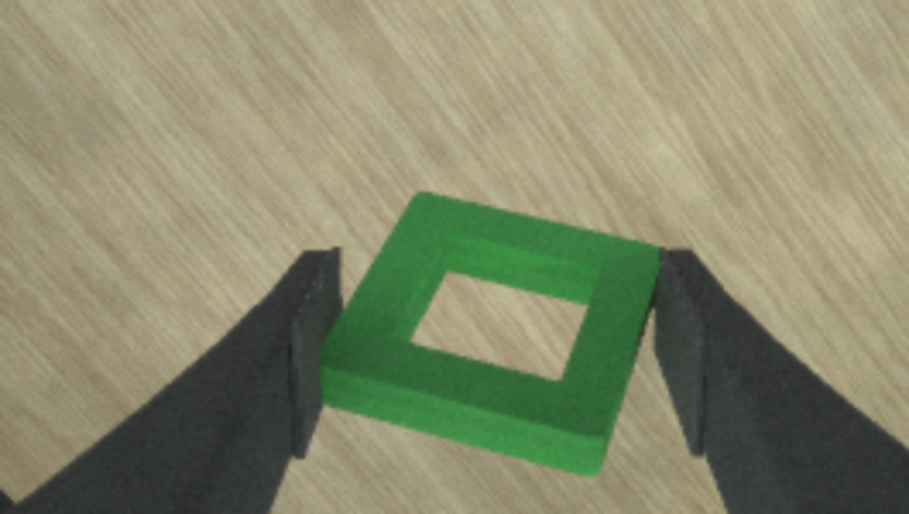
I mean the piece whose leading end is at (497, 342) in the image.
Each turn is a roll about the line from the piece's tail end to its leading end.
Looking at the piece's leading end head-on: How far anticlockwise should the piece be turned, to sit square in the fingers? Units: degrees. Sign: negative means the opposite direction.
-18
